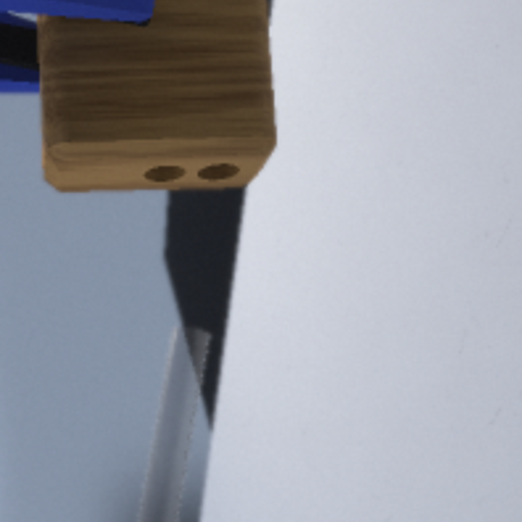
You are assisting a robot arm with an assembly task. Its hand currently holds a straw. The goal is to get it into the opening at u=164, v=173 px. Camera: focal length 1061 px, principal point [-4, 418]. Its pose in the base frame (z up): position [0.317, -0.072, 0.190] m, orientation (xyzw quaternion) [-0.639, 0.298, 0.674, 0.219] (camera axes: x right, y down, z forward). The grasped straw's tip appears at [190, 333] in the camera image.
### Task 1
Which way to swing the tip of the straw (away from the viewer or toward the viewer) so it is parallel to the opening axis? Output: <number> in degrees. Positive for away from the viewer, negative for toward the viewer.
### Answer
-7

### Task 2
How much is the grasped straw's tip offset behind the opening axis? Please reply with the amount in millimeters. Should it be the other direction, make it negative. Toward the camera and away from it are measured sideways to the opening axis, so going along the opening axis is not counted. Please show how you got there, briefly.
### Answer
Tip at [190, 333], opening at [164, 173]
Gap along the axis ≈ 27.7 mm
Pushed straight in, it lands at [181, 184]
Its miss has a component of 12.0 px away from the viewer
Scale that way ≈ 2.09 px/mm
Offset = 12.0 / 2.09 = 5.7 mm
Answer: 5.7

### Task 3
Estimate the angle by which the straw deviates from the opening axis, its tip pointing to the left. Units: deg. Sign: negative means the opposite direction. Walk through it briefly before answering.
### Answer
Tip at [190, 333]
30 mm back along its center line: [161, 498]
If it were straight, that would be at [200, 503]
The difference has a component of 38.7 px to the left
At about 5.94 px/mm, that's 38.7 / 5.94 = 6.5 mm
Its back end leans asin(6.5 / 30) = 13° that way, so its tip points to the right
Answer: -13

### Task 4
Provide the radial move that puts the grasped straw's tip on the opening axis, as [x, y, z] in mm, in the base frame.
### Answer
[4.6, -2.6, 3.7]

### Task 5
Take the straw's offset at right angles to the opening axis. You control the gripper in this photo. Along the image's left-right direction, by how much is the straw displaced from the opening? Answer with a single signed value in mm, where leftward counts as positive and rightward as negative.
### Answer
-2.9 mm

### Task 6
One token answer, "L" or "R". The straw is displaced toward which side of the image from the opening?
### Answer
R

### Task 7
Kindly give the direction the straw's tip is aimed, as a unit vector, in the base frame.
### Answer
[0.45, 0.83, -0.32]
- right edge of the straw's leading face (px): [209, 336]
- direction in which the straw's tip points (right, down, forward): [0.21, -0.95, 0.23]
